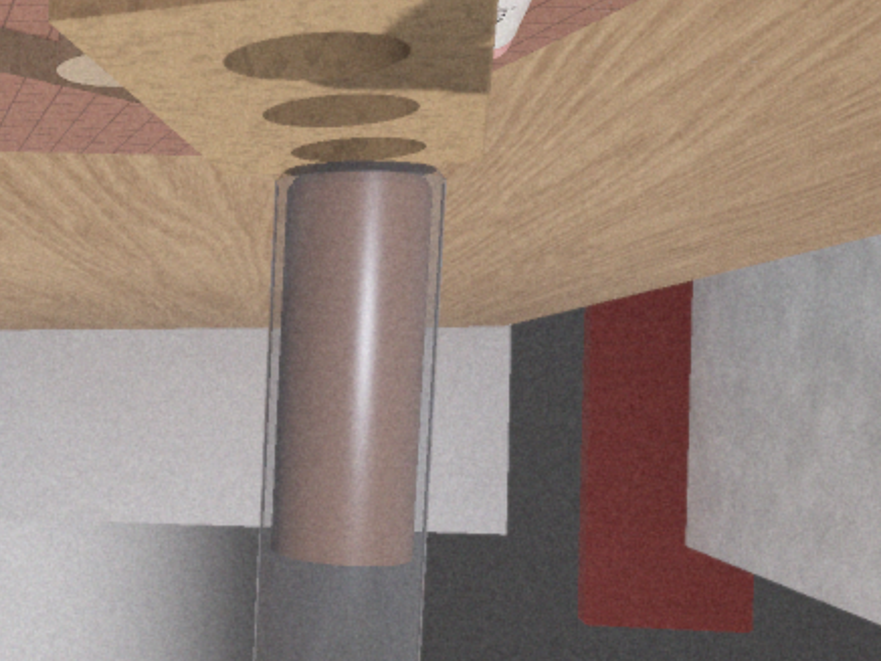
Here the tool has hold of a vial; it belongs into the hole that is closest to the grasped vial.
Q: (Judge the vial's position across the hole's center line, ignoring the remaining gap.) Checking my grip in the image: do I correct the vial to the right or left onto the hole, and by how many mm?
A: Left, 4.1 mm
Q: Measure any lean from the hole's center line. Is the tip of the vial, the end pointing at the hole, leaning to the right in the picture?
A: Yes
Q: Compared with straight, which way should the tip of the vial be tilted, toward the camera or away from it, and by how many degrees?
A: Away from the camera, 2°
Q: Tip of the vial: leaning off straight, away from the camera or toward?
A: Toward
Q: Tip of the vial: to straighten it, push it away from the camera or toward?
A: Away
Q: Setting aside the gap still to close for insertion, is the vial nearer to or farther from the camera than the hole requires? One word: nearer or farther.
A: farther
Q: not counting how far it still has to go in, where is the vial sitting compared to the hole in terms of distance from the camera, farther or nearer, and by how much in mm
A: farther, 5.8 mm
